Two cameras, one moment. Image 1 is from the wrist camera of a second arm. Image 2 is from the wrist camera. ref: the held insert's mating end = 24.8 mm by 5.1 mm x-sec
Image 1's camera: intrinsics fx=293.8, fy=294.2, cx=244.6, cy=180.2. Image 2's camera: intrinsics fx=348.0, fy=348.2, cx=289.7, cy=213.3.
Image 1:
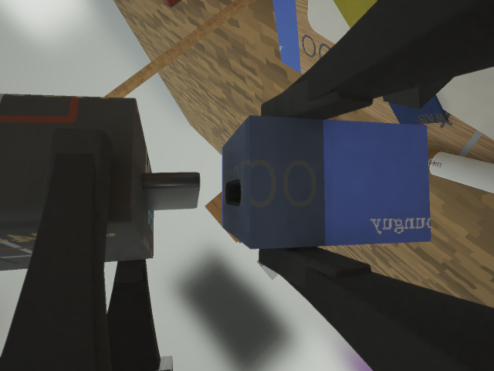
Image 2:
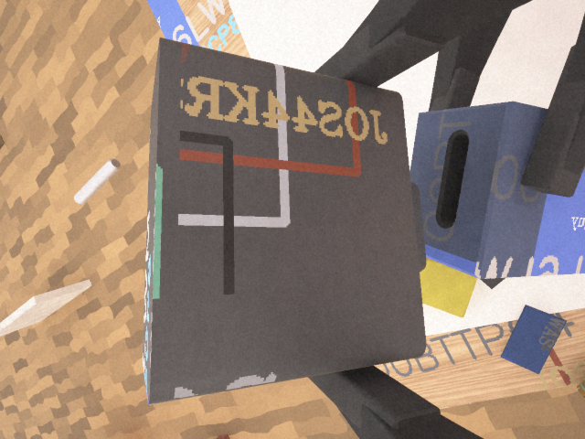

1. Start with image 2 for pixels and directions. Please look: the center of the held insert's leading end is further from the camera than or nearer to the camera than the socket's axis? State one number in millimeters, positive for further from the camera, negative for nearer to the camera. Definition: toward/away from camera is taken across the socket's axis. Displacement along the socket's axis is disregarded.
2

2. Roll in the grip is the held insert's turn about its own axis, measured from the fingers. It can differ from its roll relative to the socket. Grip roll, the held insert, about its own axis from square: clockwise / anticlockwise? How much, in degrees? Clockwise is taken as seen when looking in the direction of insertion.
anticlockwise, 9 degrees

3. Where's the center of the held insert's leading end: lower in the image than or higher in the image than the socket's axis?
lower

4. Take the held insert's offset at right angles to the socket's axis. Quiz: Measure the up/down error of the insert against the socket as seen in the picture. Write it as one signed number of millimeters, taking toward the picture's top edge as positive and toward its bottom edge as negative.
-13 mm

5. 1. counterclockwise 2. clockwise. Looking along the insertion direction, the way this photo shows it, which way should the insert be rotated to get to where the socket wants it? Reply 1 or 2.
2

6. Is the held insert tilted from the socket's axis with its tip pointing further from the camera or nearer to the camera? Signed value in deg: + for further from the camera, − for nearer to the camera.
2

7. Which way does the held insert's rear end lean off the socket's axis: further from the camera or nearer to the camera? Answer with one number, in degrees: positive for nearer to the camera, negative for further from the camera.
2

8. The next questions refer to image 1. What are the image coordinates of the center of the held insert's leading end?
[198, 191]

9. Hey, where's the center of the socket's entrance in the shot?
[232, 193]

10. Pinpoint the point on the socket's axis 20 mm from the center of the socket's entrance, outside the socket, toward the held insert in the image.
[161, 193]

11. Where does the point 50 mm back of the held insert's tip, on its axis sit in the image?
[26, 197]

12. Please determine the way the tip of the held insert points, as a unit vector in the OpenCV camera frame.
[0.97, -0.03, 0.22]

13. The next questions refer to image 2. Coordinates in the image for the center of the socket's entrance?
[451, 180]

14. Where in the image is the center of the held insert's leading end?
[416, 226]

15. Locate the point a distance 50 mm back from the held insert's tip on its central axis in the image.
[235, 221]

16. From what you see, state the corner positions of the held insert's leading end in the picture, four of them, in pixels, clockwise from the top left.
[405, 186], [418, 182], [427, 269], [413, 270]

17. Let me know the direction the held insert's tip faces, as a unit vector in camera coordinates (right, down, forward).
[0.91, 0.04, 0.41]

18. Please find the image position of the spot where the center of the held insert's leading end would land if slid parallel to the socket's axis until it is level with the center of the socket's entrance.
[442, 227]

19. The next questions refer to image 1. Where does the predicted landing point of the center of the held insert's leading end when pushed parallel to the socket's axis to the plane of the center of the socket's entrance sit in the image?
[225, 191]
